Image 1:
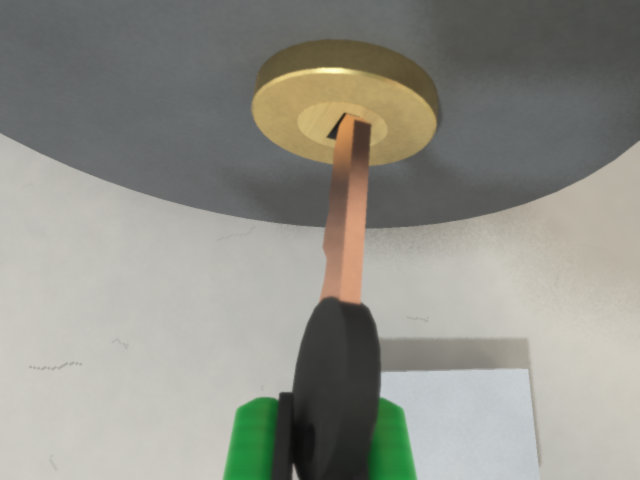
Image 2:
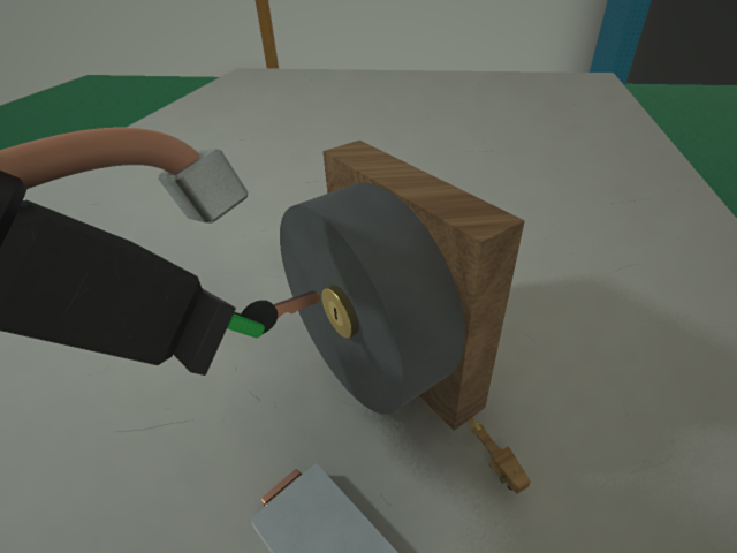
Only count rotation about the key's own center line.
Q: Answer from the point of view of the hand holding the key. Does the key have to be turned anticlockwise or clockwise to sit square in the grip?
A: Anticlockwise
